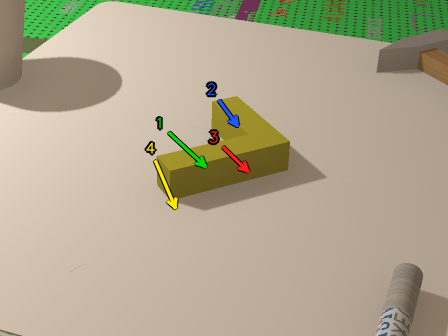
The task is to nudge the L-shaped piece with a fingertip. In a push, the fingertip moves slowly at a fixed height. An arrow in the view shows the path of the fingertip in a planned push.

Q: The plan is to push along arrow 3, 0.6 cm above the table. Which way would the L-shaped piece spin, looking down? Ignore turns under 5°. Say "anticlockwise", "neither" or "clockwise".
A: neither
